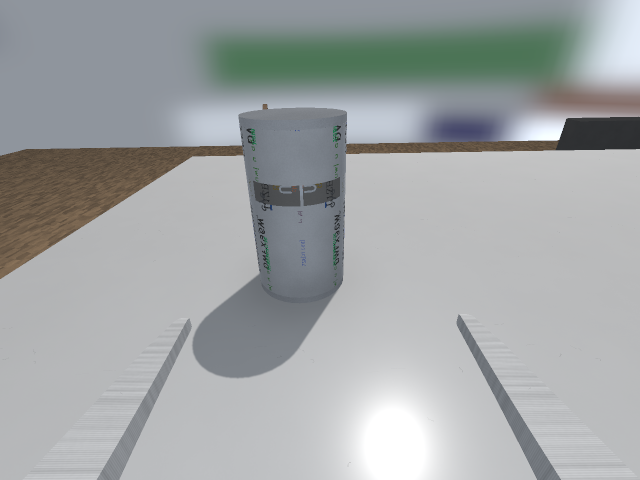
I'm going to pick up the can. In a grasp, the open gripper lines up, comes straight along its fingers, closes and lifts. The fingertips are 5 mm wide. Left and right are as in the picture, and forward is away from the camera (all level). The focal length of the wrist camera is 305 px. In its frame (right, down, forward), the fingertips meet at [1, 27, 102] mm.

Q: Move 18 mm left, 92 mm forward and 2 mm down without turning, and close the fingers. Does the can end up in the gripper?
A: No.

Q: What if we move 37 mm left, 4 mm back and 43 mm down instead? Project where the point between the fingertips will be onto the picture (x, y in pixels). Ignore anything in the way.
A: [230, 411]

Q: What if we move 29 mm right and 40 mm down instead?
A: [398, 395]
